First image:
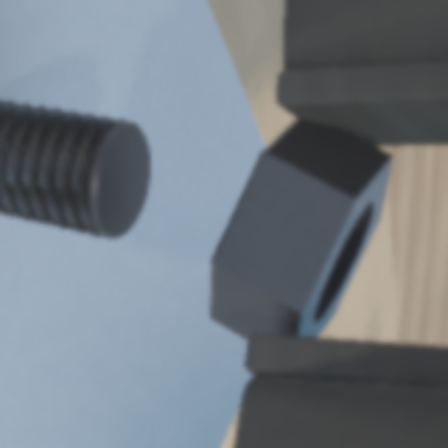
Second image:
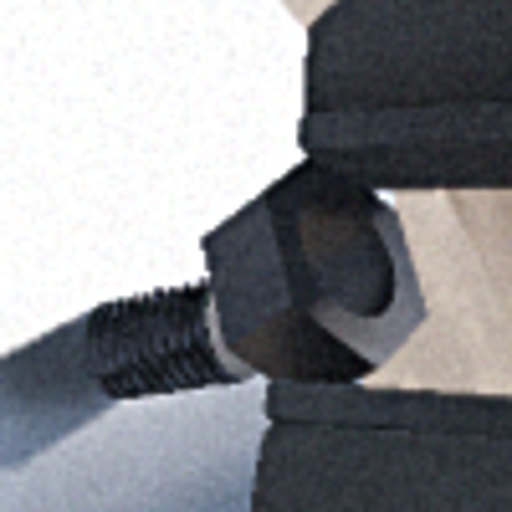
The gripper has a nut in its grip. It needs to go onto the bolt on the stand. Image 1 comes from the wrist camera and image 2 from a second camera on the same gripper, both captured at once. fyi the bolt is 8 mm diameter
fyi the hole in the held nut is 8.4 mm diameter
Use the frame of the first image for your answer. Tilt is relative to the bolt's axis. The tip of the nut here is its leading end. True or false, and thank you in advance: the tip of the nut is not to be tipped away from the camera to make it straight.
False

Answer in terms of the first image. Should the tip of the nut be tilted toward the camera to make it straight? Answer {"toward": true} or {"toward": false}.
{"toward": false}

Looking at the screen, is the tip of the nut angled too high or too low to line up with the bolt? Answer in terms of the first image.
Too high

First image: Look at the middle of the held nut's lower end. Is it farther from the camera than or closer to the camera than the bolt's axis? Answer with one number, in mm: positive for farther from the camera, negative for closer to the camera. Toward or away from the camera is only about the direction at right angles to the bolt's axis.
5.2

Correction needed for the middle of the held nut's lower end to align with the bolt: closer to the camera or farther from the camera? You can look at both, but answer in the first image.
Closer
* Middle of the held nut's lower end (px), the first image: (255, 213)
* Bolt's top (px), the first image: (124, 181)
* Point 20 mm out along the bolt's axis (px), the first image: (410, 244)
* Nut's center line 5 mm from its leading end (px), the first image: (321, 249)
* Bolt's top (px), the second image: (238, 326)
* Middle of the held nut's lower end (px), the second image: (279, 301)
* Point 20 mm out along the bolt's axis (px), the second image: (482, 278)
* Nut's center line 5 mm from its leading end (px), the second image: (330, 267)
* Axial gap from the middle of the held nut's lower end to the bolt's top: 7.4 mm
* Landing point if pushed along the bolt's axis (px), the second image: (193, 318)
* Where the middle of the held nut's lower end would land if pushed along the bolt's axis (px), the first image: (159, 192)

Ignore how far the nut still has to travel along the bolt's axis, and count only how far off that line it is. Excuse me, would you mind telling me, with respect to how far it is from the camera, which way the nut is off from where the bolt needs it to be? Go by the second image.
Too near the camera

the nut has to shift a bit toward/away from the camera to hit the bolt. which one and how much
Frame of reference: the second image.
away, 5.1 mm
